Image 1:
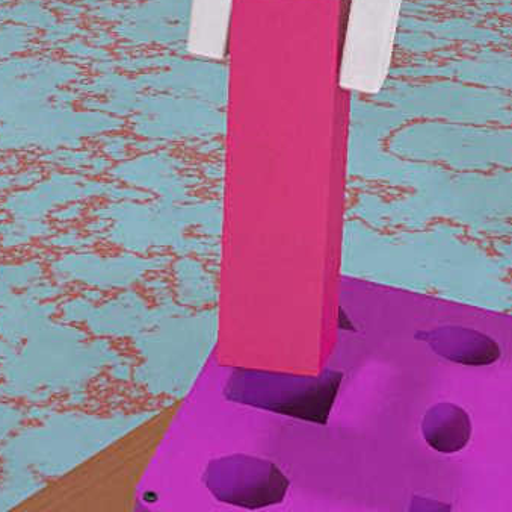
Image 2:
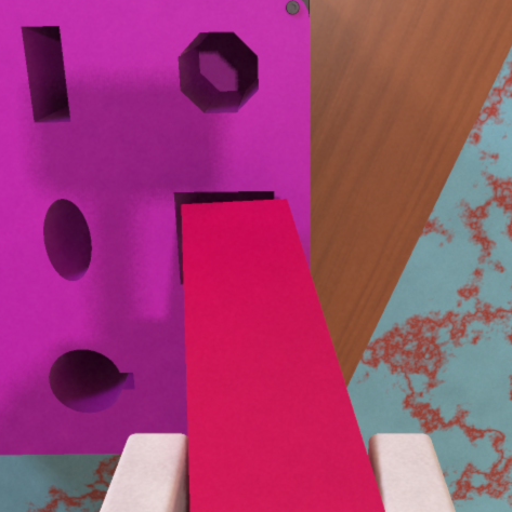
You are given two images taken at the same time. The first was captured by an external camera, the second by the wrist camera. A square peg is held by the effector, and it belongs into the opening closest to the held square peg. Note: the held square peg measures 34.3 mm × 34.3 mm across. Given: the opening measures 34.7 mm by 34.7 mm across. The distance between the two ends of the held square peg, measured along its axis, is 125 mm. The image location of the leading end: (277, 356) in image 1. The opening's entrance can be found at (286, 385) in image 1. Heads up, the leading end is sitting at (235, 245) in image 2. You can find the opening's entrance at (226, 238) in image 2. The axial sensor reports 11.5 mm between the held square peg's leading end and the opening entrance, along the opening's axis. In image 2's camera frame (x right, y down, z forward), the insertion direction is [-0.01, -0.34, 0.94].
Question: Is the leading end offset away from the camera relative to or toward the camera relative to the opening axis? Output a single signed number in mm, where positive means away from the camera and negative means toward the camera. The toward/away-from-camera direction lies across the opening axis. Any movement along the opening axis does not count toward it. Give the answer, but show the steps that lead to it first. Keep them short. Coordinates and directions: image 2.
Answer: Image 2: leading end at (235, 245), opening at (226, 238)
Image 1: leading end at (277, 356), opening at (286, 385)
Let g be the gap along the axis, d the offset away from image 2's camera, and s the offset to the right in image 2
s ≈ 3.8 mm
In image 2 it looks 1.4 mm out along the axis: 0.34 g + 0.94 d - 0.02 s = 1.4
In image 1 it looks 9.2 mm out along the axis: 0.85 g + 0.5 d + 0.19 s = 9.2
Solving: g = 11.5 mm, d = -2.6 mm
Answer: -2.6
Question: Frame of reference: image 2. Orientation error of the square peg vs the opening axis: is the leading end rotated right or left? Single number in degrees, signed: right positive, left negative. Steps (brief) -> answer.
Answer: Leading end at (235, 245)
50 mm back along its center line: (250, 337)
If it were straight, that would be at (223, 307)
The difference has a component of 32.7 px right
At about 3.65 px/mm, that's 32.7 / 3.65 = 9.0 mm
Its rear end leans asin(9.0 / 50) = 10° that way, so its leading end points left
Answer: -10
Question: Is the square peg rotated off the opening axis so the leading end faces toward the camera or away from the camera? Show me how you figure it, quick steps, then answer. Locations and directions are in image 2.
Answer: Leading end at (235, 245)
50 mm back along its center line: (250, 337)
If it were straight, that would be at (223, 307)
The difference has a component of 25.6 px away from the camera
At about 3.29 px/mm, that's 25.6 / 3.29 = 7.8 mm
Its rear end leans asin(7.8 / 50) = 9° that way, so its leading end points toward the camera
Answer: Toward
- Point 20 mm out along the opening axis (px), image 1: (294, 335)
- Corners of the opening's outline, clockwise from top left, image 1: (249, 349), (343, 373), (325, 425), (224, 399)
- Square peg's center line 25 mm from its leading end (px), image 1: (281, 285)
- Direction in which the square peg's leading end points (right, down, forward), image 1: [-0.04, 0.98, 0.18]
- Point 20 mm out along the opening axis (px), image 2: (221, 258)
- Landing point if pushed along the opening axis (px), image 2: (237, 234)
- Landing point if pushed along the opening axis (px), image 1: (273, 385)
